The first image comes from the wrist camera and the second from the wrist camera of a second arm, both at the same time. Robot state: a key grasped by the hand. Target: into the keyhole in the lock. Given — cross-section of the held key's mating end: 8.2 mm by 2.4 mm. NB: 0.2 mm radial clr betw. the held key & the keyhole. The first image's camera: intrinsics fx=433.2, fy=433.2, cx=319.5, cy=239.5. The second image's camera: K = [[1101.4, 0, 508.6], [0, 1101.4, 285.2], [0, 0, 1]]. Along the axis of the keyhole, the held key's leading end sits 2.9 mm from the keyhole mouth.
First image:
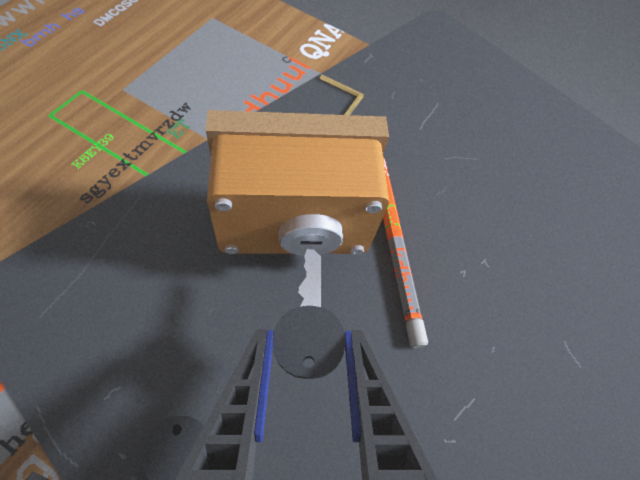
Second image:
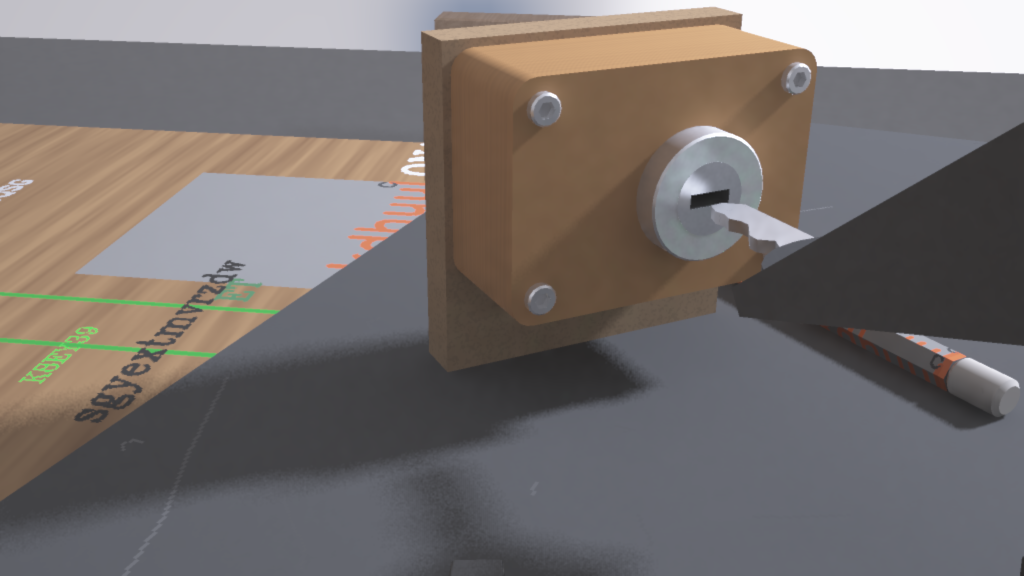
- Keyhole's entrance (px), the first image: [311, 242]
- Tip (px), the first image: [310, 250]
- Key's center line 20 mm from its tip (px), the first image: [309, 298]
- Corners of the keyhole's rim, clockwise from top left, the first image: [300, 241], [322, 241], [321, 244], [300, 244]
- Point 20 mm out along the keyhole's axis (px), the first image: [313, 290]
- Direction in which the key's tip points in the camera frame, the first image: [0.00, -0.87, 0.50]
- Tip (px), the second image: [716, 210]
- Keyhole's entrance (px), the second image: [709, 199]
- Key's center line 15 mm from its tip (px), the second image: [765, 235]
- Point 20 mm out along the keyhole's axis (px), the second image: [779, 234]
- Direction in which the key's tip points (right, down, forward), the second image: [-0.40, -0.34, 0.85]
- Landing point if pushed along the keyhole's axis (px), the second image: [707, 205]
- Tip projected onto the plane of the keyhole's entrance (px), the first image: [309, 244]

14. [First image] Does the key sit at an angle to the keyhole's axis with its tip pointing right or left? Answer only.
Right

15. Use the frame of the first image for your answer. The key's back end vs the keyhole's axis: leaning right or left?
Left

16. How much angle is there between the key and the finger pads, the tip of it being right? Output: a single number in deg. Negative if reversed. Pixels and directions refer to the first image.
0

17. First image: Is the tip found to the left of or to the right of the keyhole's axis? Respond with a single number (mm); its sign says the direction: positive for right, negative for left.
-0.5

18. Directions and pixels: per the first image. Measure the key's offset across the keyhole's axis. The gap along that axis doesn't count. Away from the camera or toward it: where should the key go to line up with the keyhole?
Toward it

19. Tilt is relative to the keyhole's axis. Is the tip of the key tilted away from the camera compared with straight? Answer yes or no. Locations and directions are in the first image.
yes

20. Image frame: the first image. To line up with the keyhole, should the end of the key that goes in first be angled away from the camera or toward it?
toward

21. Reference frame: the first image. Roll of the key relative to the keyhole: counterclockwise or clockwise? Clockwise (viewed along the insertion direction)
Counterclockwise

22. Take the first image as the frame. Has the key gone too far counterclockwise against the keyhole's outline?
Yes
